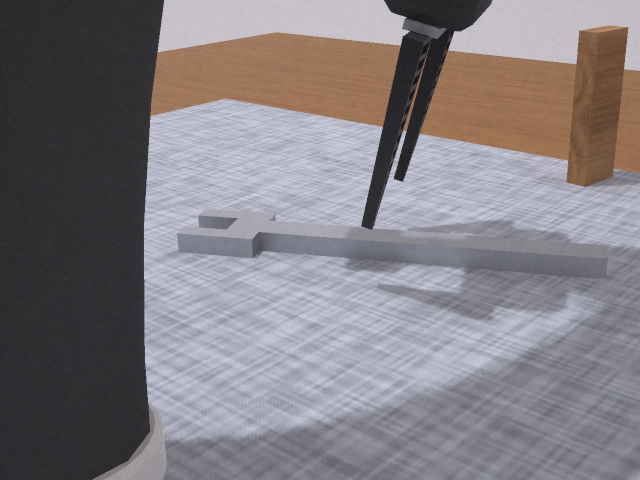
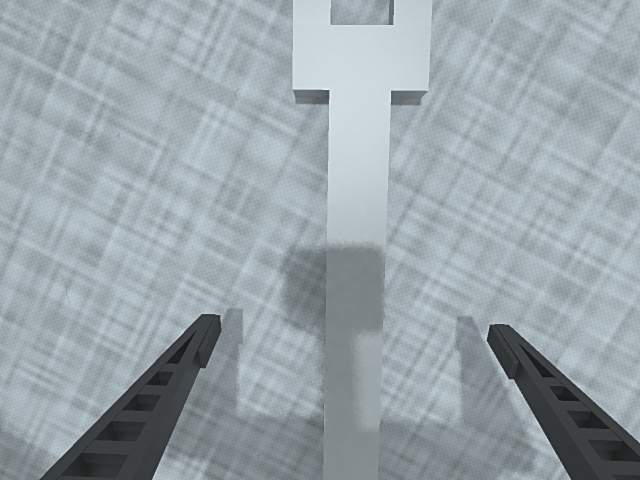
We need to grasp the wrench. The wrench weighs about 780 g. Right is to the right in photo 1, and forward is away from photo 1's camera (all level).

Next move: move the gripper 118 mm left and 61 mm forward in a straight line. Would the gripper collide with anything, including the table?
No.
